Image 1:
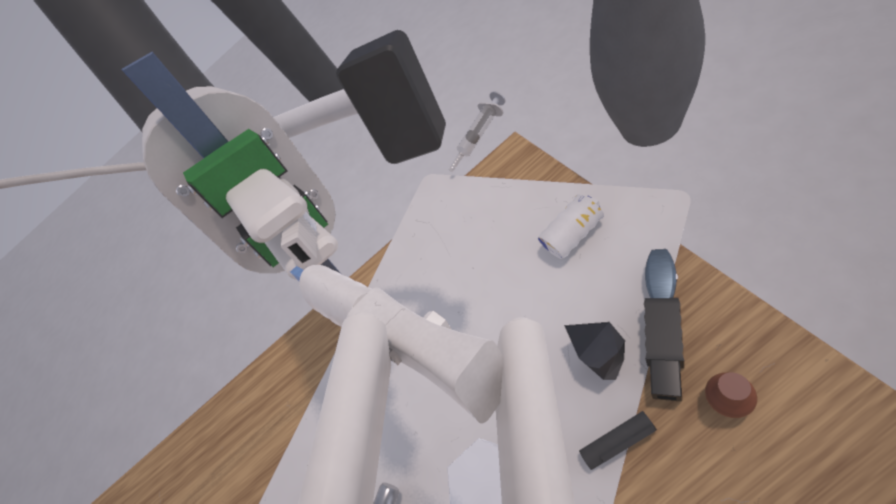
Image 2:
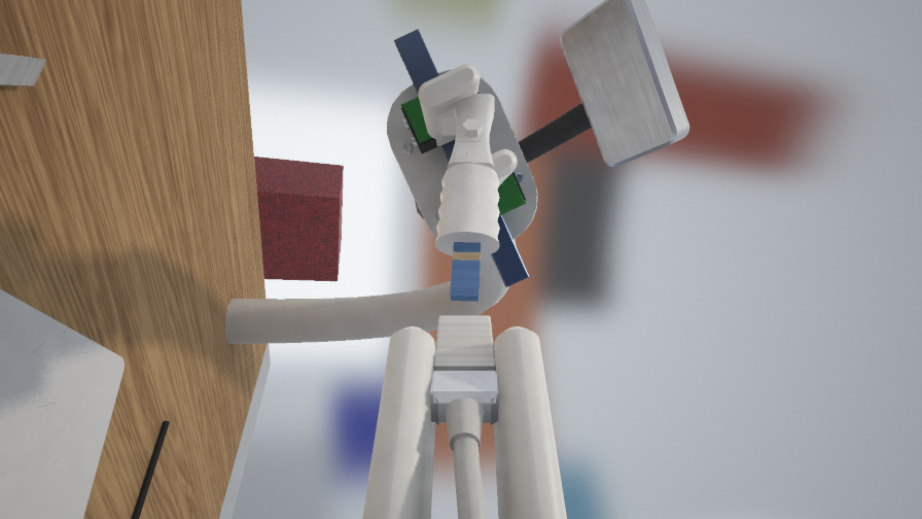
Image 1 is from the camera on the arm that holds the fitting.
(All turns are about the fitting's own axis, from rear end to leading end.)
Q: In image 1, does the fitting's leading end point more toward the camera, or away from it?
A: away
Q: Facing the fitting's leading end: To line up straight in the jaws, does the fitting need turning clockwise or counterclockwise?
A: counterclockwise
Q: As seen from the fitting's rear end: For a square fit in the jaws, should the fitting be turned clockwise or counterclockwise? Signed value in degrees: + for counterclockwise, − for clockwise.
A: -36
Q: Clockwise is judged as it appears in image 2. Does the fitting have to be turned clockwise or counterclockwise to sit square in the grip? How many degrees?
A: counterclockwise, 36°
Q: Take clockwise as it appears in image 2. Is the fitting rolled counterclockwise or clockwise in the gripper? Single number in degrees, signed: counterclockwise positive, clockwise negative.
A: -36
